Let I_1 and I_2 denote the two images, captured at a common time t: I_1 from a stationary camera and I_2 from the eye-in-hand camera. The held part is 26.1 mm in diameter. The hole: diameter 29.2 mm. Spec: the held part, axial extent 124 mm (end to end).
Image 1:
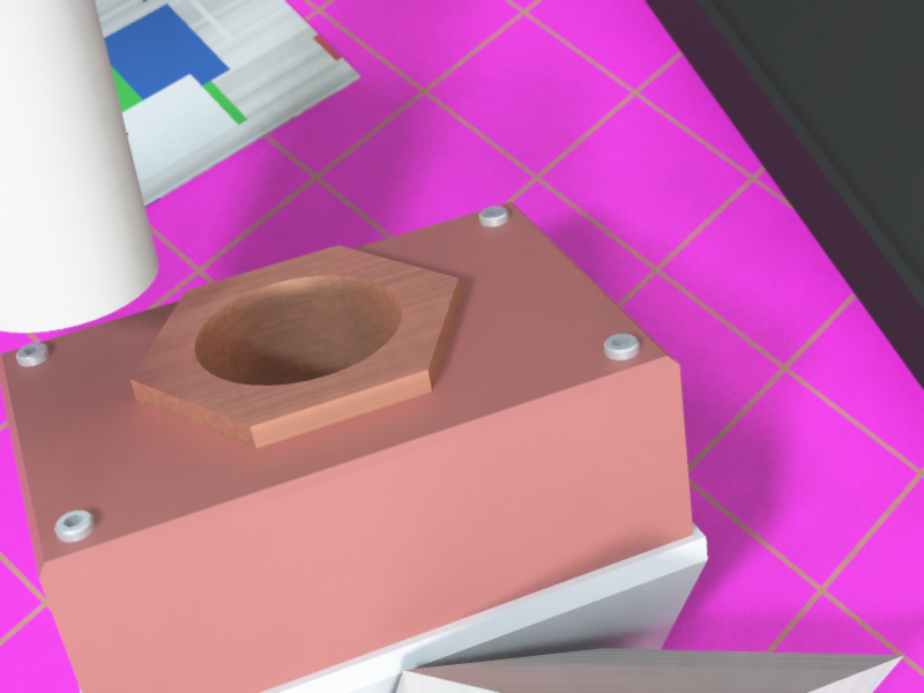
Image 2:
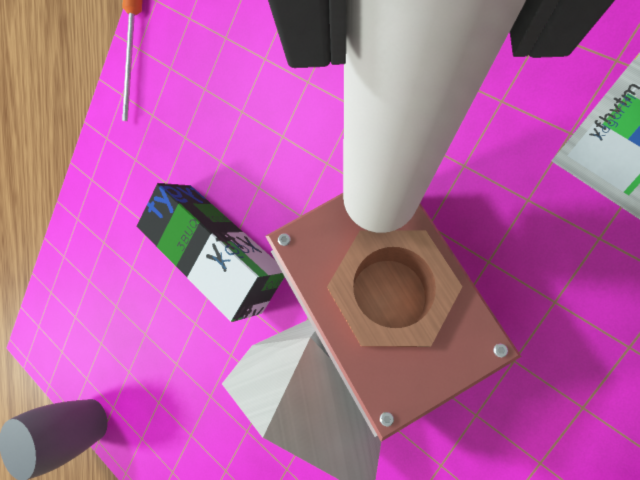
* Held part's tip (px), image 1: [63, 282]
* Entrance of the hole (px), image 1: [298, 327]
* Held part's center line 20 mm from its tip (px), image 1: [25, 148]
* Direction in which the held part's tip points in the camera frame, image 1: [0.11, 0.85, 0.52]
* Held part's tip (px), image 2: [380, 196]
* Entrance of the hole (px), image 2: [394, 286]
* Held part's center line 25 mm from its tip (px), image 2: [386, 172]
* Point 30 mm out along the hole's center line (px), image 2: [404, 270]
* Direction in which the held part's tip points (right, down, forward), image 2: [0.05, 0.21, 0.98]
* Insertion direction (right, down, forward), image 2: [0.05, 0.25, 0.97]
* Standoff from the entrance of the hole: 11.5 mm
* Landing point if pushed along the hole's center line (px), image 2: [378, 206]
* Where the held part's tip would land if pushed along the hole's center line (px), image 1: [86, 353]

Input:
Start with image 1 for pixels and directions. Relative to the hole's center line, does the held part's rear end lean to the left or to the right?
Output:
Right

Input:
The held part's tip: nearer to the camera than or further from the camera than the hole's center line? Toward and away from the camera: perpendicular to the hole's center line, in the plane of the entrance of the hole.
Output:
Further

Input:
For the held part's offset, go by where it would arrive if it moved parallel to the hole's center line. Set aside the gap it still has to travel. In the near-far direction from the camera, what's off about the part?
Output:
It's too far from the camera.

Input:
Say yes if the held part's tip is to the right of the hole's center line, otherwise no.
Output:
No

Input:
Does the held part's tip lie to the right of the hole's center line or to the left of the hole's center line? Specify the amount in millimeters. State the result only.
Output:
29.1 mm left
